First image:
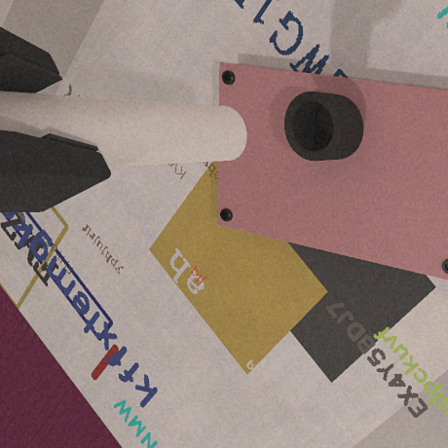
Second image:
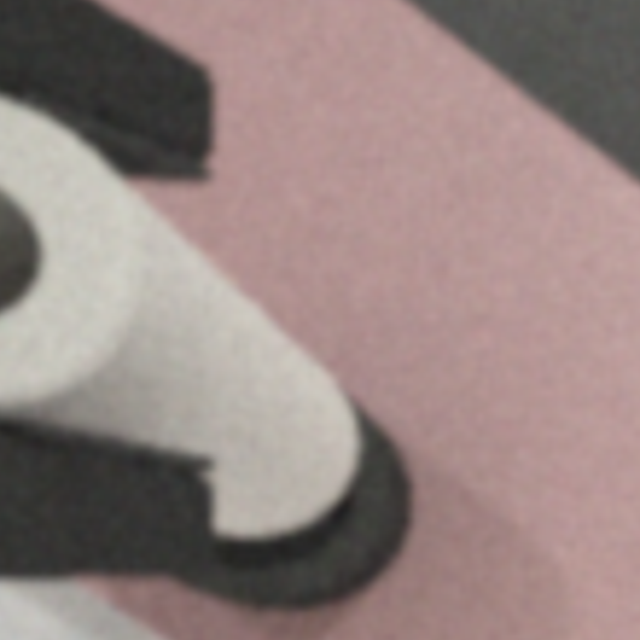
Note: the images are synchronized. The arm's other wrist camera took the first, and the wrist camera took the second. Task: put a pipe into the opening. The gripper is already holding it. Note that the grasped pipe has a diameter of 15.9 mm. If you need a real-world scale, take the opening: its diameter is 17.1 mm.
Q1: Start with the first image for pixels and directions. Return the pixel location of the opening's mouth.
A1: [311, 126]

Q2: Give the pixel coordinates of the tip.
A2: [225, 133]

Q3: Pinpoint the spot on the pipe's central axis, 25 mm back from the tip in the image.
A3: [152, 132]

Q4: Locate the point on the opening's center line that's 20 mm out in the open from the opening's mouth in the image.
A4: [273, 125]

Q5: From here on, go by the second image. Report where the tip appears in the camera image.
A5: [243, 436]

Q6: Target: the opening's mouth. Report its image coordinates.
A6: [251, 479]

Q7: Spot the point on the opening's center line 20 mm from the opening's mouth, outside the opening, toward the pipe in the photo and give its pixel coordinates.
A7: [205, 453]

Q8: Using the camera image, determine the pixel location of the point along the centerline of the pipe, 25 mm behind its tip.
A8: [171, 389]

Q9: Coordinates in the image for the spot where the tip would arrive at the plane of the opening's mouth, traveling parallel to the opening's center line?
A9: [318, 484]

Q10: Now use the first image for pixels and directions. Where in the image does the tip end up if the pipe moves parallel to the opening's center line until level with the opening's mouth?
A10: [300, 133]

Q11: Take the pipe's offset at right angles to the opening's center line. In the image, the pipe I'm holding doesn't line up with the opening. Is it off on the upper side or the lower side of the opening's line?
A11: lower

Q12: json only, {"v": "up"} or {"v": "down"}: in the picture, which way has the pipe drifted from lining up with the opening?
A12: {"v": "down"}

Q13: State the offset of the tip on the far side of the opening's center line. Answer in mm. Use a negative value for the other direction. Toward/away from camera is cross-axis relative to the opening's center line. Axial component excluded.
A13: +4.8

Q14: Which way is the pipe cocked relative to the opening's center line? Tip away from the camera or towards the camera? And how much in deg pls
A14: 0°
